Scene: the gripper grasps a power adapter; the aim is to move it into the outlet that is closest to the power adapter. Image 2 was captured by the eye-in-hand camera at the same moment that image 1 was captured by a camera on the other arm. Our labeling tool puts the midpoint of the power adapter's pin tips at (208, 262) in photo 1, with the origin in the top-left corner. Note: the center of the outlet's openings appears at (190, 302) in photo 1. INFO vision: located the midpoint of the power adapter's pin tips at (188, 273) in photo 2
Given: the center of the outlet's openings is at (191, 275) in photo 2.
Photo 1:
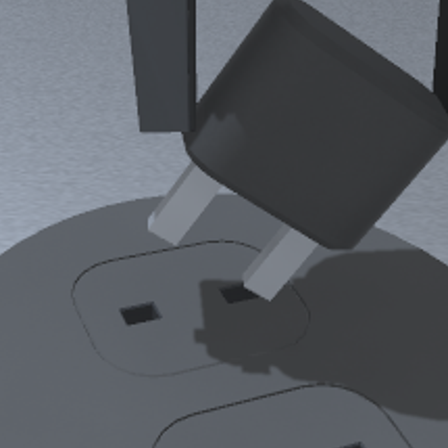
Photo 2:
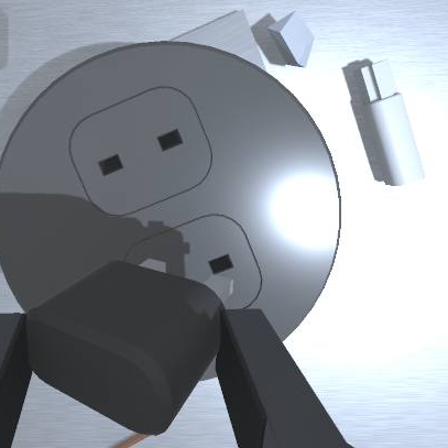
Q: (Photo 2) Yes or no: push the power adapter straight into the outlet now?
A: No. Swing the power adapter's rear end 31.2 degrees right, pivoting on its tip. Turn it 23.4 degrees counterclockwise, as seen from its rear end. Move the power adapter 1 mm right and 7 mm away from the camera. Then guide it straight in.
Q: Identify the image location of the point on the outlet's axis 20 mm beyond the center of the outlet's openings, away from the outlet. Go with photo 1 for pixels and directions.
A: (198, 223)
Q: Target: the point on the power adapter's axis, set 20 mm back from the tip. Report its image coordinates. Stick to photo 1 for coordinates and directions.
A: (270, 184)
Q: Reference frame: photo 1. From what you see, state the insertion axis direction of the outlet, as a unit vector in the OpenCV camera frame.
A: [-0.07, 0.82, 0.57]
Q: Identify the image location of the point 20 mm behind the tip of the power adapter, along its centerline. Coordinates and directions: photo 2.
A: (155, 304)
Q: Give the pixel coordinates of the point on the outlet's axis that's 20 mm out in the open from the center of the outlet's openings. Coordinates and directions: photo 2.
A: (197, 299)
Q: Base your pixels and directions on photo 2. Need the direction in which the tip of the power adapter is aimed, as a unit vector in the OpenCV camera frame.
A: [0.55, -0.21, 0.81]
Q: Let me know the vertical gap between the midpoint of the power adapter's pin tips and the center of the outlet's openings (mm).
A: 16
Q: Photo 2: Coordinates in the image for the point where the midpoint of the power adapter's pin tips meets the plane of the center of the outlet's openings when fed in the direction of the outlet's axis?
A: (185, 257)
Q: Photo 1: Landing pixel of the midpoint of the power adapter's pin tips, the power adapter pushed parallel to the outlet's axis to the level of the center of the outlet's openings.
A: (201, 324)
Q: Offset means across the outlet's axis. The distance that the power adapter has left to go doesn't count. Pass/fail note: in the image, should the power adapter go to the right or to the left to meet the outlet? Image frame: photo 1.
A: To the left
